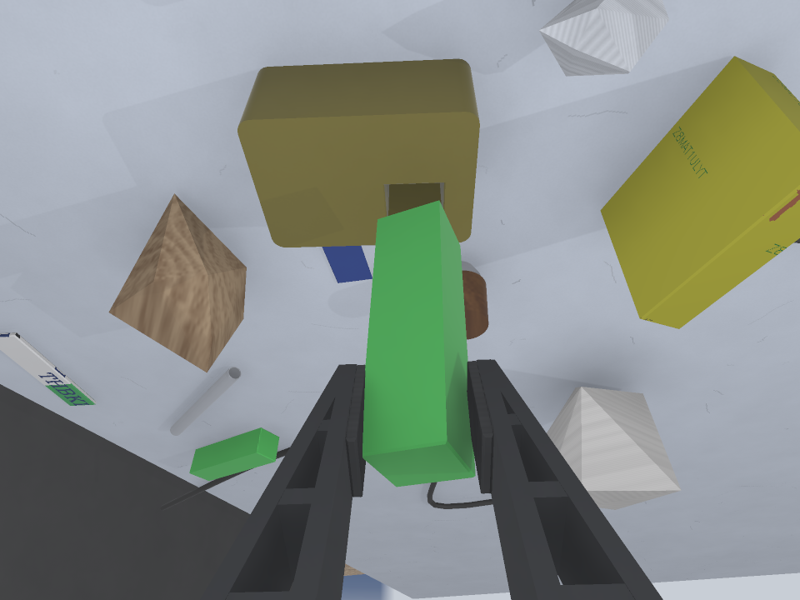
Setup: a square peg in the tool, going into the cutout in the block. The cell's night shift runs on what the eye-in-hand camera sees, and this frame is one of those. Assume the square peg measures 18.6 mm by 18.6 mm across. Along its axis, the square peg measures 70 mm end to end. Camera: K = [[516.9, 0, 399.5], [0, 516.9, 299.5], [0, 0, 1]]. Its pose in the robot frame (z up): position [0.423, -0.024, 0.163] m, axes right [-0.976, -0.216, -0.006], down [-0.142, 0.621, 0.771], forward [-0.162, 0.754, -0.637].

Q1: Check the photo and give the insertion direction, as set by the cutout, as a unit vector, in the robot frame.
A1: [0.00, 0.00, -1.00]
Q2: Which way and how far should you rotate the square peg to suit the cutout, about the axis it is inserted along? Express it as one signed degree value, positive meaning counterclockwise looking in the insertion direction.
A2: -20.4°
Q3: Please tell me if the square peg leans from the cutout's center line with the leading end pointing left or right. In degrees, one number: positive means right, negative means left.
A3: +1.2
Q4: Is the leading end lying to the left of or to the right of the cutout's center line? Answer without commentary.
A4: right
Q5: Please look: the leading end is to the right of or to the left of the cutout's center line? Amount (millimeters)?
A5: right, 1.5 mm
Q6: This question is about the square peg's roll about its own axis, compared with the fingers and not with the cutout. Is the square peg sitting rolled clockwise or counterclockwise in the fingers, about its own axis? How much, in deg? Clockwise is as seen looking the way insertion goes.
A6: counterclockwise, 20.4°
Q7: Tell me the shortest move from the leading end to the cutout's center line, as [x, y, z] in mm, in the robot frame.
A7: [-0.7, 8.2, 0.0]
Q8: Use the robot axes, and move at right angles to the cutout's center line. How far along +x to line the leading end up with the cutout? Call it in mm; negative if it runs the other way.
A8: -0.7
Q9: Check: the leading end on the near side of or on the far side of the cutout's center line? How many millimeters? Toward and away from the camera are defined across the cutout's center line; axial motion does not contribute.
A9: near side, 8.1 mm
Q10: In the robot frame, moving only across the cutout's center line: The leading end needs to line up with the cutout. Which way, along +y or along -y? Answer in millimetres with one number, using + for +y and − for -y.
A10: +8.2
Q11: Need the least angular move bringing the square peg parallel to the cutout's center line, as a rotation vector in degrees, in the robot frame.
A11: [0, -1, 0]
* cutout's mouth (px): (414, 207)
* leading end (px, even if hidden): (419, 231)
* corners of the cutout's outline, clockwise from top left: (384, 185), (444, 183), (442, 228), (387, 229)
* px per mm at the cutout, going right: 3.0
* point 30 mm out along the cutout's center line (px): (415, 275)
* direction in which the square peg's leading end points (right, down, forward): [0.03, -0.77, 0.64]
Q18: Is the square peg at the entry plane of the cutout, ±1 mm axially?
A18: no
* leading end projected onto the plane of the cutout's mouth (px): (418, 187)
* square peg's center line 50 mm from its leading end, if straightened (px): (423, 381)
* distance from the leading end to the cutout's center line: 8.2 mm
